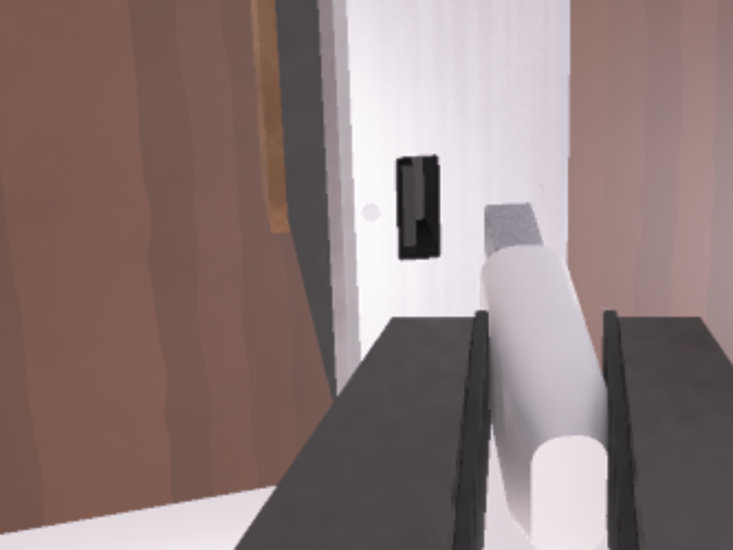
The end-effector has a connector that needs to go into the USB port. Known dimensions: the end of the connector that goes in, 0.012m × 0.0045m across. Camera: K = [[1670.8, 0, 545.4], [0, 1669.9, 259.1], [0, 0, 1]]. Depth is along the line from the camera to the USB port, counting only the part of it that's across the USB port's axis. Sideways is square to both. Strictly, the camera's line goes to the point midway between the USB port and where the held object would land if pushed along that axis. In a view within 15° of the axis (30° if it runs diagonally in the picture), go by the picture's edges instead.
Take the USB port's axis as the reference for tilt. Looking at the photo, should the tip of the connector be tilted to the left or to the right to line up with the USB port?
To the left.
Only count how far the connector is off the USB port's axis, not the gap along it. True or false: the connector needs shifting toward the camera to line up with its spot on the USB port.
False
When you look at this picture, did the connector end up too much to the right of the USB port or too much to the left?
right
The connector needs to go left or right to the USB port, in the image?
Left
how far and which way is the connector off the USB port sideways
6.0 mm right
